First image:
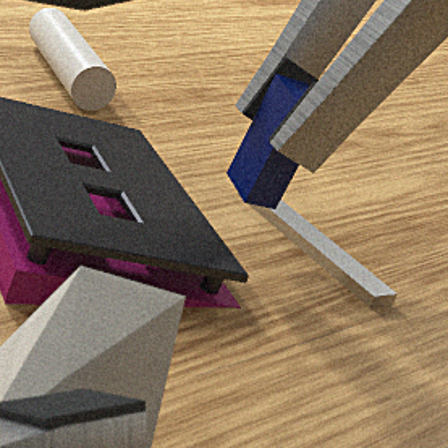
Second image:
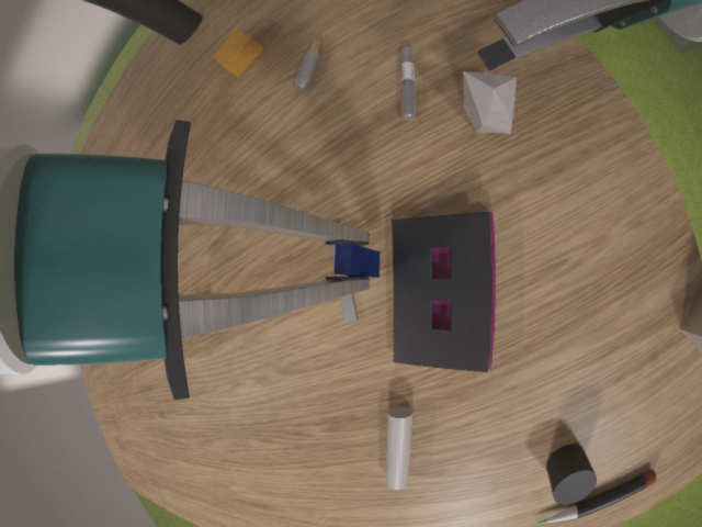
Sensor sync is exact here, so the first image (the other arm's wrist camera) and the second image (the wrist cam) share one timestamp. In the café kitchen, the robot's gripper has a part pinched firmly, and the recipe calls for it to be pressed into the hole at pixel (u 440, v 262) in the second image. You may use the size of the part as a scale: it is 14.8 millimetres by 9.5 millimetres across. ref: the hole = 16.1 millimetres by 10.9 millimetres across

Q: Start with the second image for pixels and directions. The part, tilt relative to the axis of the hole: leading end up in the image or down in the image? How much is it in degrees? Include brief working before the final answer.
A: Leading end at (372, 264)
30 mm back along its center line: (343, 259)
If it were straight, that would be at (343, 264)
The difference has a component of 5.8 px up in the image
At about 2.07 px/mm, that's 5.8 / 2.07 = 2.8 mm
Its tail end leans asin(2.8 / 30) = 5° that way, so its leading end points down in the image
Answer: Down, 5°

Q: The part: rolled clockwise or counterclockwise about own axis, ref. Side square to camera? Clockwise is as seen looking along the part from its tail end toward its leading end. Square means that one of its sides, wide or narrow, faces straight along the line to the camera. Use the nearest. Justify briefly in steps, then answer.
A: Across its leading end, its midline runs from (371, 277) to (372, 251)
Square to the camera, that would run from (369, 277) to (374, 251)
So it's rolled about 9° counterclockwise
Answer: Counterclockwise

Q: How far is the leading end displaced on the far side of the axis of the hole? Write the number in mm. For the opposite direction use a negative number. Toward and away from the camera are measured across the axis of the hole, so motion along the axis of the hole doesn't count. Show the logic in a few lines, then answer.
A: The second image: leading end at (372, 264), hole at (440, 262)
The first image: leading end at (250, 191), hole at (112, 202)
Let g be the gap along the axis, d the offset away from the second image's camera, and s the offset downward in the second image
s ≈ 0.9 mm
In the second image it looks 38.7 mm out along the axis: 0.25 g + 0.97 d - 0.01 s = 38.7
In the first image it looks 16.5 mm out along the axis: 0.93 g + 0.15 d + 0.33 s = 16.5
Solving: g = 11.5 mm, d = 37.0 mm
Answer: 37.0
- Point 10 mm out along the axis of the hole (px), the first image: (125, 168)
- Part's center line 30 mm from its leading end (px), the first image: (300, 93)
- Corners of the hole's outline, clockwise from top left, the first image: (84, 184), (121, 191), (140, 221), (101, 213)
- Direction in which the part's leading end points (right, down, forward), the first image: [-0.35, 0.81, 0.46]
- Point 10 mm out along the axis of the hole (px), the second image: (436, 262)
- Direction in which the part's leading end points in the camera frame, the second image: [0.53, 0.09, 0.84]
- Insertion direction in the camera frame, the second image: [0.54, 0.00, 0.84]
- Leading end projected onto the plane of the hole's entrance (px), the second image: (381, 264)
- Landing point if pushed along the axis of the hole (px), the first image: (234, 227)
